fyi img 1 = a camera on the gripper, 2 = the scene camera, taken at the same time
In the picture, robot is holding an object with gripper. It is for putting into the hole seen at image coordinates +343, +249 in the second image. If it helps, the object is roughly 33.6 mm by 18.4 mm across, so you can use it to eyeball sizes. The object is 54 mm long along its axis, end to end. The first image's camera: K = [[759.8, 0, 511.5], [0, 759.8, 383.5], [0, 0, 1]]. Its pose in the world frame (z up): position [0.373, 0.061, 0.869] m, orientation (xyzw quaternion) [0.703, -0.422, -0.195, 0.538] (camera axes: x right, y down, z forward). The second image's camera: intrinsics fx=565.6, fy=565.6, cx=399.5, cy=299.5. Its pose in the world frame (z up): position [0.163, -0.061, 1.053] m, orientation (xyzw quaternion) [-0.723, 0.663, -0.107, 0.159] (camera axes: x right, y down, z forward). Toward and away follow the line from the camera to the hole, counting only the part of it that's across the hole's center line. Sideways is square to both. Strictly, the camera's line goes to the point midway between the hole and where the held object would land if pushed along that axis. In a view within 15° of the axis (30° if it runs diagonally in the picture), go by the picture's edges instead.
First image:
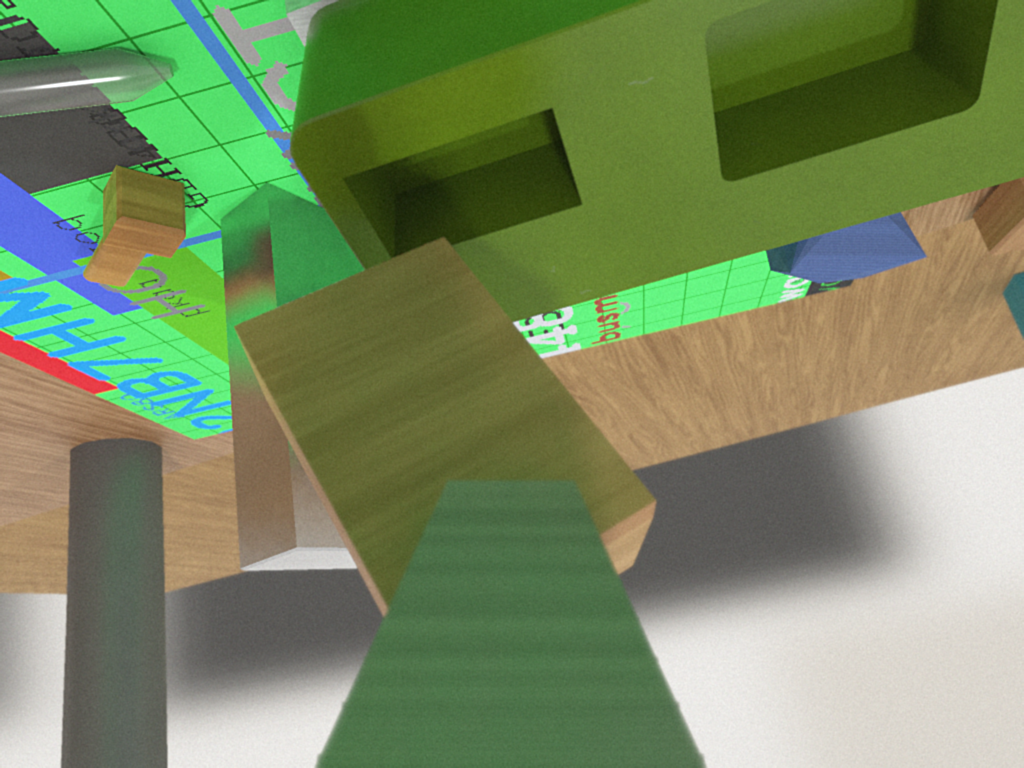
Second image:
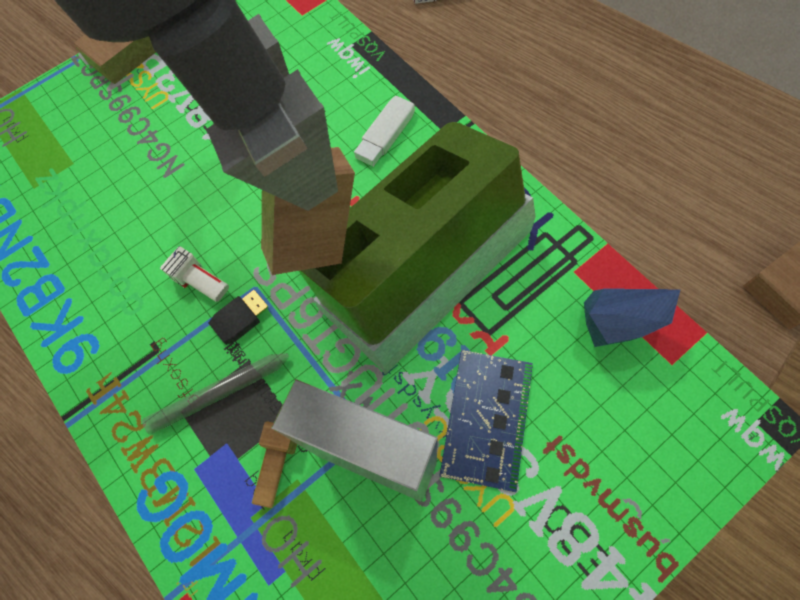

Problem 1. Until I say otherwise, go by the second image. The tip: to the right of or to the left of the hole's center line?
Left
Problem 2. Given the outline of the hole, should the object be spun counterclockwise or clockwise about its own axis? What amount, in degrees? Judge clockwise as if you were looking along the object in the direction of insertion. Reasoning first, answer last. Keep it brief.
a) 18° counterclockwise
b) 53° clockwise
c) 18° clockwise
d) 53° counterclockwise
Across its tip, its midline runs from [269, 263] to [332, 252]
Matched to the hole, that would run from [273, 269] to [327, 246]
So it's rolled about 18° clockwise
So: a
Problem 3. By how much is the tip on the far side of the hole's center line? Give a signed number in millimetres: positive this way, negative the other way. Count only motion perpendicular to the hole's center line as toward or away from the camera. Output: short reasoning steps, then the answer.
The second image: tip at [301, 257], hole at [343, 249]
The first image: tip at [349, 314], hole at [466, 192]
Let g be the gap along the axis, d the offset away from the second image's camera, and s the offset to the right in the second image
s ≈ -20.0 mm
In the second image it looks 6.4 mm out along the axis: 0.72 g + 0.7 d + 0.03 s = 6.4
In the first image it looks 17.3 mm out along the axis: 0.61 g - 0.79 d - 0.02 s = 17.3
Solving: g = 17.4 mm, d = -7.9 mm
So: -7.9
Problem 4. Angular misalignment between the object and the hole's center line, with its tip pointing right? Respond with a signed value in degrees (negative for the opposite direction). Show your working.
Tip at [301, 257]
20 mm back along its center line: [303, 225]
If it were straight, that would be at [282, 230]
The difference has a component of 20.3 px right
At about 2.23 px/mm, that's 20.3 / 2.23 = 9.1 mm
Its rear end leans asin(9.1 / 20) = 27° that way, so its tip points left
So: -27
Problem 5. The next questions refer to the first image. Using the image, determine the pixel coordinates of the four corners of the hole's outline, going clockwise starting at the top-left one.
[342, 178], [552, 107], [582, 204], [394, 263]
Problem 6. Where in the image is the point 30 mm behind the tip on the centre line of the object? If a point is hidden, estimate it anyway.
[444, 457]
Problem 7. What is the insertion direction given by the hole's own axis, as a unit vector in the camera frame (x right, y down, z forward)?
[-0.09, -0.78, 0.62]
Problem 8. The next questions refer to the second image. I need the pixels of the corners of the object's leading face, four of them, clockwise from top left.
[264, 251], [326, 241], [337, 263], [273, 275]
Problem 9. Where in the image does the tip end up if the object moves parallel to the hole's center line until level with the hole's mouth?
[315, 279]
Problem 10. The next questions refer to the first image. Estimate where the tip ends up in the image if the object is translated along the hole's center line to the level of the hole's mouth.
[354, 240]
